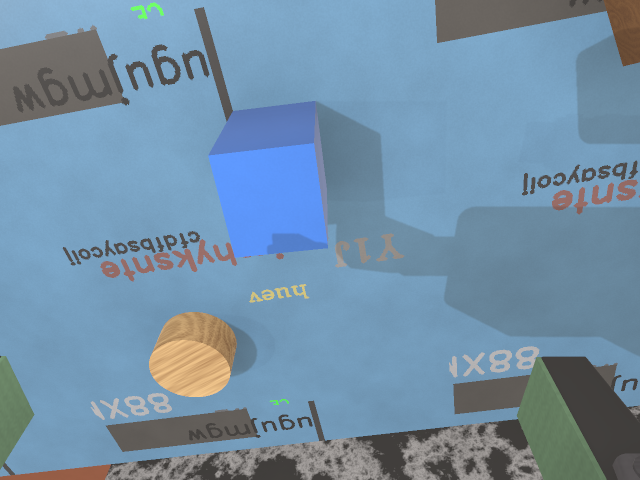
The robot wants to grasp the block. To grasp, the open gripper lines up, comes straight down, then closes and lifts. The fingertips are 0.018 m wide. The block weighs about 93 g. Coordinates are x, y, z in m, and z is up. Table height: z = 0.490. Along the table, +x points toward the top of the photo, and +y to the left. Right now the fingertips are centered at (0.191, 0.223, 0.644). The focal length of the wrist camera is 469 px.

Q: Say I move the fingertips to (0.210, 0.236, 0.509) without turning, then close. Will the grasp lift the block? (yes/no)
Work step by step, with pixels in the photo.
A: Open fingertips: (147, 109) and (389, 109)
Their height above the table: 0.019 m
Way in: clear.
The fingers overlap it by 0.038 m from their tips.
Width at the pads: 0.039 m
Once gripped, the pads press on it head-on.
Weight: about 93 g
Center of mass: (277, 175), 0.022 m horizontally from the middle of where it's gripped
The pads can hold that.
Answer: yes
